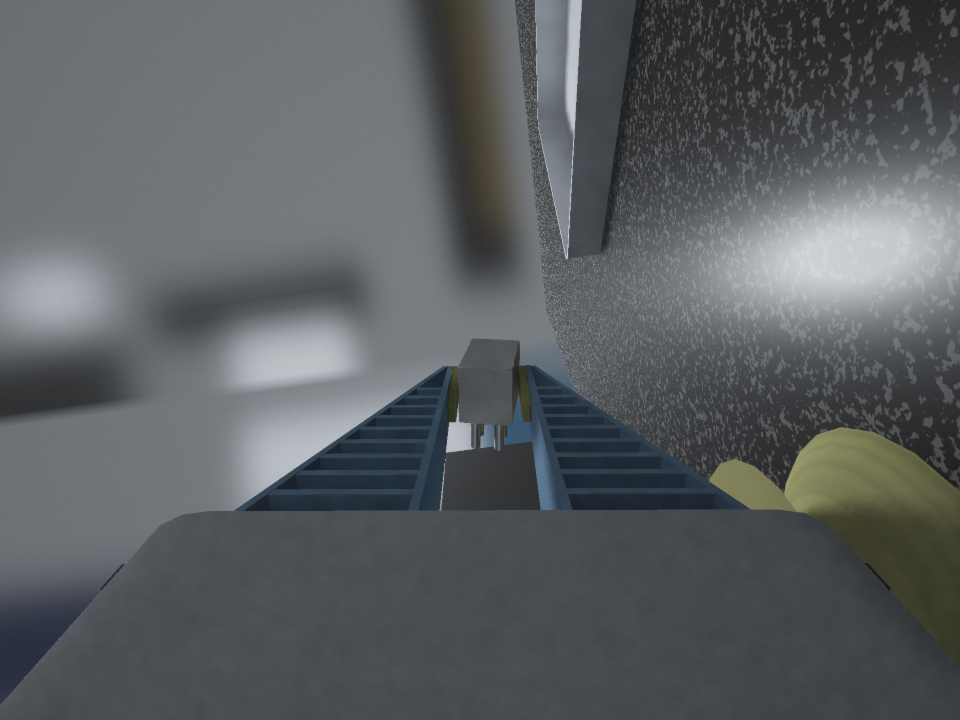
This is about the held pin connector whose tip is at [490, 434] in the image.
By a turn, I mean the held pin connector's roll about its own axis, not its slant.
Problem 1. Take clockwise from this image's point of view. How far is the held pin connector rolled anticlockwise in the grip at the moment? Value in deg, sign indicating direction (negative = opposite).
-8

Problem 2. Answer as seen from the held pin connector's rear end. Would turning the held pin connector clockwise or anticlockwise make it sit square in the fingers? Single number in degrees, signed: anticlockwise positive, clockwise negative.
8

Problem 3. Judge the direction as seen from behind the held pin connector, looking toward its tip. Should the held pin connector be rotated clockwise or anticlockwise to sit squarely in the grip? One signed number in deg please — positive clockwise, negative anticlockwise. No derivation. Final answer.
-8

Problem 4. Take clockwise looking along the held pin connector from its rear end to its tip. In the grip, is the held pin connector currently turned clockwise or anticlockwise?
clockwise
